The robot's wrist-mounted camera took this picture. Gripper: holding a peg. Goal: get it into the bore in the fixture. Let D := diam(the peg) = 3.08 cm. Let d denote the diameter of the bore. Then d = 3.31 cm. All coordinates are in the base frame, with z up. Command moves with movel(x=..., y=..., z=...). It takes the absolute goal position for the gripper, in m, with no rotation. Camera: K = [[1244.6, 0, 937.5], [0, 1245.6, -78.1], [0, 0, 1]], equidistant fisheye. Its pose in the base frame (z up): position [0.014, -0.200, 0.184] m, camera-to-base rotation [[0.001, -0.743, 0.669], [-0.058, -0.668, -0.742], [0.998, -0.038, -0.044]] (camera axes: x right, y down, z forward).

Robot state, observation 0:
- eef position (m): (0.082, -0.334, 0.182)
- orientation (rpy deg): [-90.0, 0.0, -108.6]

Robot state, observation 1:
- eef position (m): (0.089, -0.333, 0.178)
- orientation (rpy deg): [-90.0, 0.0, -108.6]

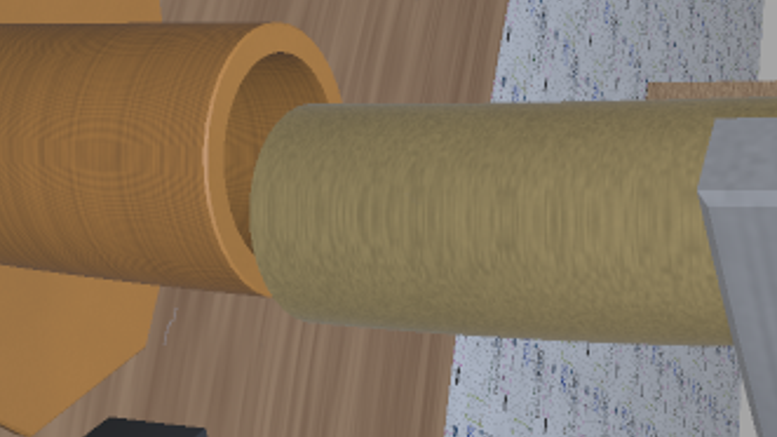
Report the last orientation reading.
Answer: [-90.0, 0.0, -108.6]
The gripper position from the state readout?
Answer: (0.089, -0.333, 0.178)
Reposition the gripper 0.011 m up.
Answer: movel(x=0.089, y=-0.333, z=0.189)
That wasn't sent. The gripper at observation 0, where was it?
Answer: (0.082, -0.334, 0.182)
